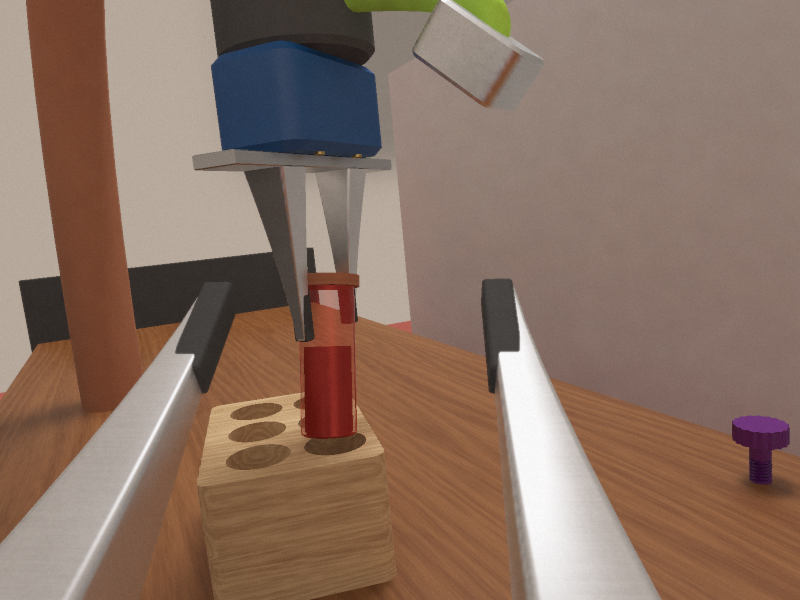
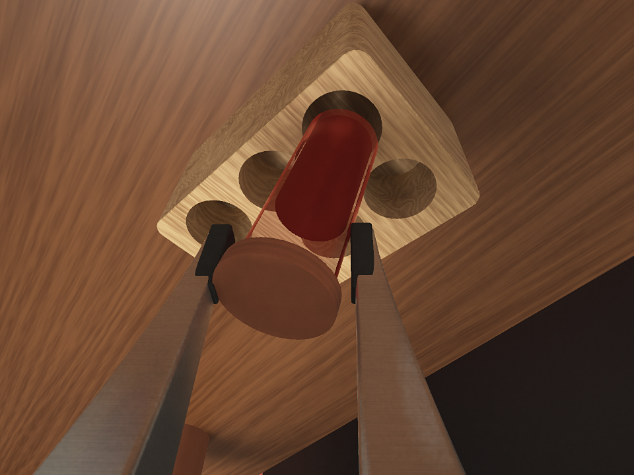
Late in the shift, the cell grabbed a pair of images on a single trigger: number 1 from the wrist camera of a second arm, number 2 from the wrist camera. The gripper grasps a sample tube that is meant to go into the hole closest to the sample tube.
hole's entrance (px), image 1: (335, 442)
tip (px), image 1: (329, 434)
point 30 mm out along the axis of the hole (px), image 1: (328, 384)
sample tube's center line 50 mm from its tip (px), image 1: (327, 334)
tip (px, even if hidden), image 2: (342, 141)
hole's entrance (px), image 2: (341, 129)
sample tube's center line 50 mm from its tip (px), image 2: (305, 226)
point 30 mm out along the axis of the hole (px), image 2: (341, 171)
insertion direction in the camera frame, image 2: [0.04, -0.66, 0.75]
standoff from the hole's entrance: 4.0 mm
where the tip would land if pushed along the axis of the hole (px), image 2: (342, 136)
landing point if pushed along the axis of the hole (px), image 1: (330, 442)

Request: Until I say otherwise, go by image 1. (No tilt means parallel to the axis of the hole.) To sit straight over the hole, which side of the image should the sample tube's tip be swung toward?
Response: Right

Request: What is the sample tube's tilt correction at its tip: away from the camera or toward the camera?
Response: The tip needs 11° away from the camera.

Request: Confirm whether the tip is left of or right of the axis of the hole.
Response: left

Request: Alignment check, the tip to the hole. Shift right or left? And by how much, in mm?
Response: right, 2.5 mm

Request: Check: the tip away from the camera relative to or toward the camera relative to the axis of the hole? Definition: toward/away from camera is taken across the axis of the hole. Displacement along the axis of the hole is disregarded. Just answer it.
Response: away

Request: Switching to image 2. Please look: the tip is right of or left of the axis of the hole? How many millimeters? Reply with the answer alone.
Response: right, 0.2 mm
